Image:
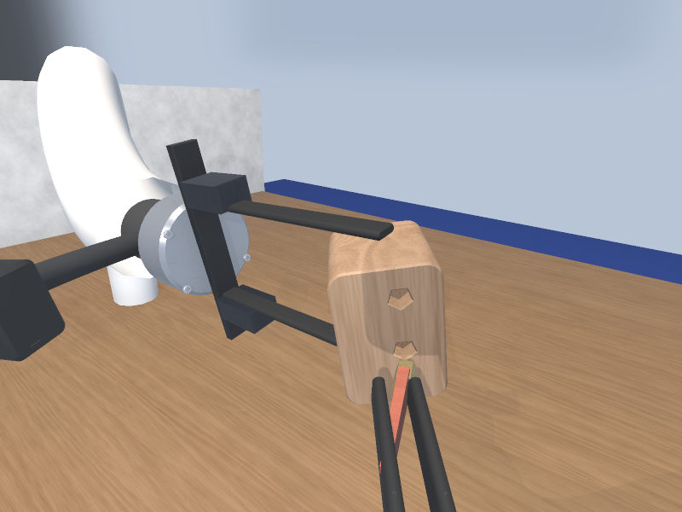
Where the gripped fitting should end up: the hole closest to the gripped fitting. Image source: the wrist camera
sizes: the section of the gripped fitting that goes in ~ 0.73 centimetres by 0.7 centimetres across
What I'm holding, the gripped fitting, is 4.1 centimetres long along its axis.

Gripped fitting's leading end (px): (406, 366)
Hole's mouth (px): (404, 350)
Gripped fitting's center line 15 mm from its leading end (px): (400, 399)
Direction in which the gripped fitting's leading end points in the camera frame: [0.28, -0.45, 0.85]
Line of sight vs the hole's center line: 39.7°
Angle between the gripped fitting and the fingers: 16.8°
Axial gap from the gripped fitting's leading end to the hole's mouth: 3.6 mm
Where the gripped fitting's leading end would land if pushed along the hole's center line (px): (405, 359)
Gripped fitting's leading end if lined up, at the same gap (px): (406, 357)
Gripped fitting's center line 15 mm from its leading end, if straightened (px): (414, 399)
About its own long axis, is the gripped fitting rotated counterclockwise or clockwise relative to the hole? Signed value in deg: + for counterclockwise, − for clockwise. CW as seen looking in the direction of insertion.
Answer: -2.9
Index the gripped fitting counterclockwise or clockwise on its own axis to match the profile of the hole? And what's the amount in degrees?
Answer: 2.9° counterclockwise
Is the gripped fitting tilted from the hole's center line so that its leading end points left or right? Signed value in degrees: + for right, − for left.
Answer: 16.7
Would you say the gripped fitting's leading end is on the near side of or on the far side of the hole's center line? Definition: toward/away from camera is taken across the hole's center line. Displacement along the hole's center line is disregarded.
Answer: Far side
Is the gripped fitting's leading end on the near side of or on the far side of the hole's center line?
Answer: Far side
